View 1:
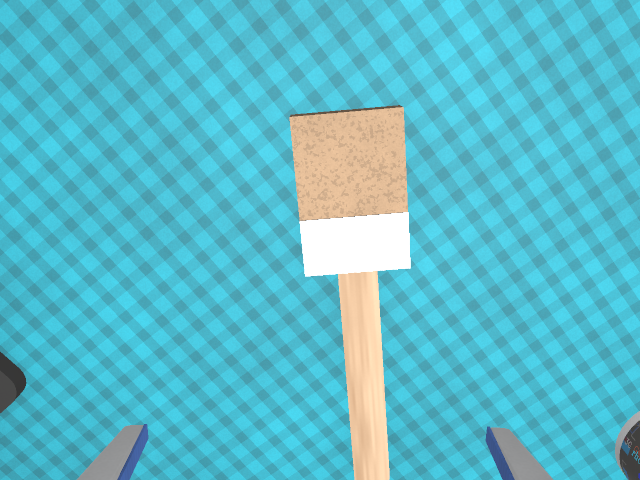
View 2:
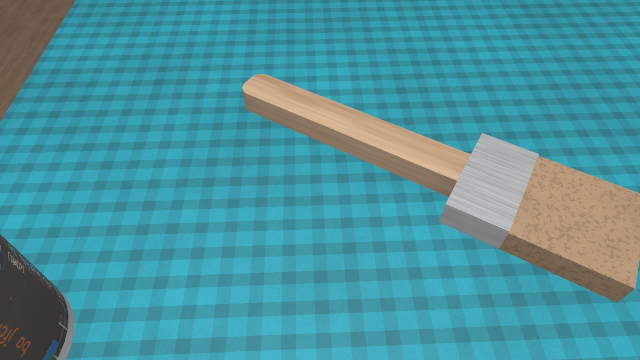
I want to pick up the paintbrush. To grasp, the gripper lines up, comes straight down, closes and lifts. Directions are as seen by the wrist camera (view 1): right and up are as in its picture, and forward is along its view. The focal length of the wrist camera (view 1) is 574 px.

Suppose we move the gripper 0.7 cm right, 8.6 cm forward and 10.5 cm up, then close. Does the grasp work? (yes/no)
yes
